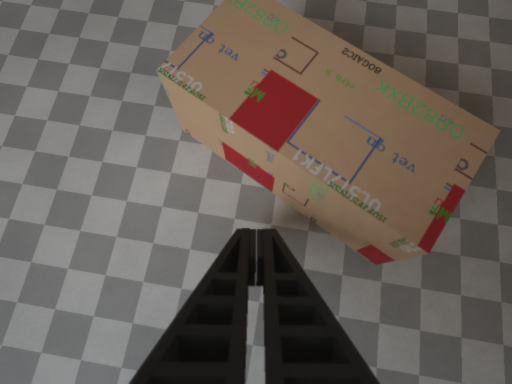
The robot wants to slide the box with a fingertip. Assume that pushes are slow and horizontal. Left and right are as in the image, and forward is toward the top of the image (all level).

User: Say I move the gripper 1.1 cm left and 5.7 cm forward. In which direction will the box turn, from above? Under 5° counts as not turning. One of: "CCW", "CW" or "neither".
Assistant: CW

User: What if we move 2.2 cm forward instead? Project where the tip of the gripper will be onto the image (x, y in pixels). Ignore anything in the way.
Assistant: [256, 186]
